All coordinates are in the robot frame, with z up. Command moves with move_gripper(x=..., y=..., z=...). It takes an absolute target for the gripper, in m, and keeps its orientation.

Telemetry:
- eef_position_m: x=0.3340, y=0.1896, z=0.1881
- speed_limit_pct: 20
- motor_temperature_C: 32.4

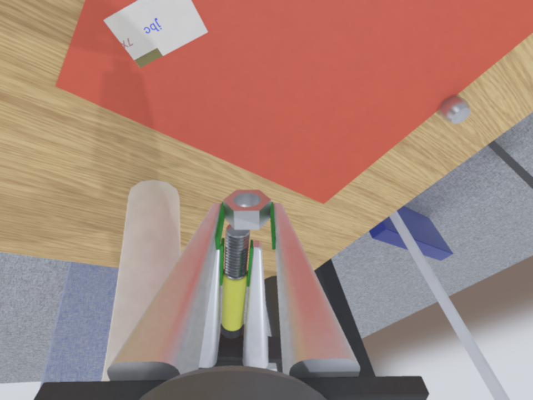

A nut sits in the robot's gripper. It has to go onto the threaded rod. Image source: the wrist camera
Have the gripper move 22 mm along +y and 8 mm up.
move_gripper(x=0.3340, y=0.2116, z=0.1961)
